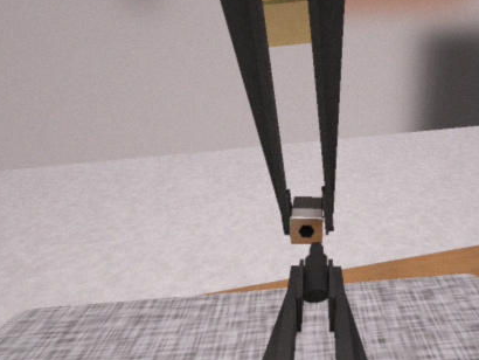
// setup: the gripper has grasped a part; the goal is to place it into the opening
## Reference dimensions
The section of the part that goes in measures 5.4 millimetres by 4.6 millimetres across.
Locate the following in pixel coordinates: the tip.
[316, 247]
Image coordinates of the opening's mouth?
[306, 231]
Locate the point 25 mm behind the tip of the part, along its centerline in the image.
[315, 289]
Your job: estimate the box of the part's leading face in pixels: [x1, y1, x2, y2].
[309, 241, 323, 253]
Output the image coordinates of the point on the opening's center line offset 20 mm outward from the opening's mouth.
[304, 258]
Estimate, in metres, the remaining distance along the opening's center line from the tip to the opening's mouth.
0.0119 m
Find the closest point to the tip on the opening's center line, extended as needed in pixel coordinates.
[305, 246]
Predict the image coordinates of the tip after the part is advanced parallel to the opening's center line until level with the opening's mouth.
[316, 232]
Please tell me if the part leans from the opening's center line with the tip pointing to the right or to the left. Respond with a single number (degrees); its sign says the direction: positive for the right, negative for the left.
0
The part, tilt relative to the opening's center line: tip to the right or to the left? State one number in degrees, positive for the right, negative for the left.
0
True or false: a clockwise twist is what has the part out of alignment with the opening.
False
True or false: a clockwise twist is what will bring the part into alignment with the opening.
True
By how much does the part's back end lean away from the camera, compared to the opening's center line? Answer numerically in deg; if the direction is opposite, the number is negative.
0
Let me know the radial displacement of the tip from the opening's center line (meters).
0.0040 m
